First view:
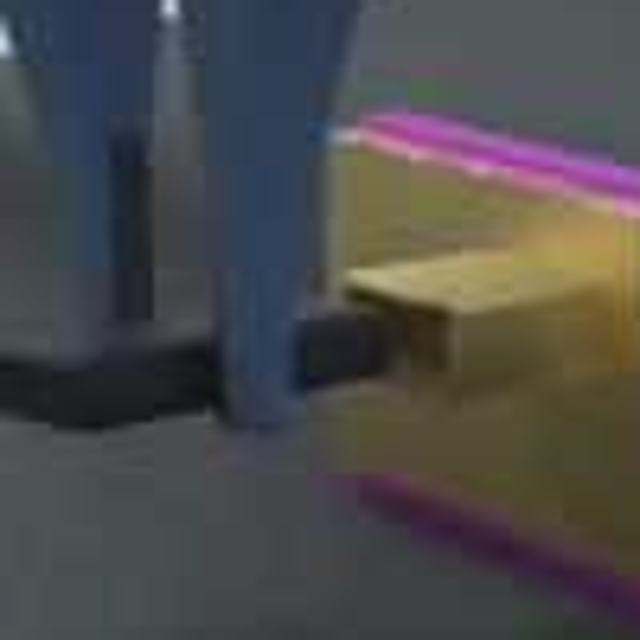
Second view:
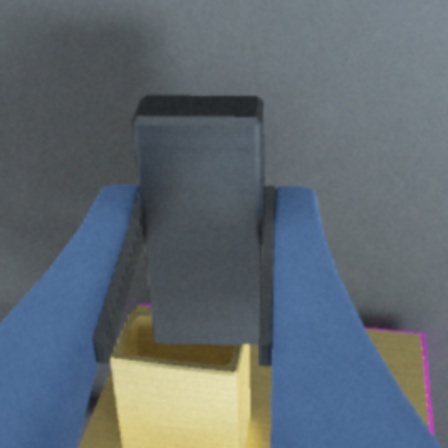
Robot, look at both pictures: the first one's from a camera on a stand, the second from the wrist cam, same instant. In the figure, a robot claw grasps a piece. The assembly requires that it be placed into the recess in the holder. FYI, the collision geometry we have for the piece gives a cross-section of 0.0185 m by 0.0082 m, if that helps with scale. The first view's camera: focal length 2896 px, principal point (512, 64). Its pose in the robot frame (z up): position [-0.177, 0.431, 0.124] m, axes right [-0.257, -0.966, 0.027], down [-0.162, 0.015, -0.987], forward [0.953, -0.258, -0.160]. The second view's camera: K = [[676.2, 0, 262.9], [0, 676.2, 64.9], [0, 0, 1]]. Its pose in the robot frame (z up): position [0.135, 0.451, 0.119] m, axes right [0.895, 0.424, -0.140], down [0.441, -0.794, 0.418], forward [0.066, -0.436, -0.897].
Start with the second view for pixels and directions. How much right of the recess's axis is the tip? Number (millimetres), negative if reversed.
+5.1
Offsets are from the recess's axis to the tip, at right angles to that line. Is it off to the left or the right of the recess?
right
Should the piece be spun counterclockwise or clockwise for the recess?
Clockwise
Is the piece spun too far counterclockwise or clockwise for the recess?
Counterclockwise
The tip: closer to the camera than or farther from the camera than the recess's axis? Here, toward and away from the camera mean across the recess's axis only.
closer
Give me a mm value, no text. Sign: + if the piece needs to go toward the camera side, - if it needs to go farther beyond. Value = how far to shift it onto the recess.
-1.4
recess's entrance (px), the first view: (395, 338)
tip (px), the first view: (347, 333)
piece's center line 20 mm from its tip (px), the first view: (210, 358)
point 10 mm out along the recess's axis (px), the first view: (328, 350)
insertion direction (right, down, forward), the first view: [0.76, -0.08, 0.64]
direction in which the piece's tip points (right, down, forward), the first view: [0.76, -0.08, 0.64]
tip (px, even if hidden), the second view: (210, 328)
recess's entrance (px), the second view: (181, 339)
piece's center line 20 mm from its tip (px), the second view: (205, 235)
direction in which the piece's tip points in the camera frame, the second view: [0.00, 0.91, 0.42]
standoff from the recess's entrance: 3.1 mm
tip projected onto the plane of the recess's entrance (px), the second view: (211, 342)
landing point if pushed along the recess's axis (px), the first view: (368, 330)
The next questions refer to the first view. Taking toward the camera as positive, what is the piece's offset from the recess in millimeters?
-5.1 mm
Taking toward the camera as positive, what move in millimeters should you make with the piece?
5.1 mm
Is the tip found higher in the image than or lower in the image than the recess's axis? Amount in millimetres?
1.6 mm higher
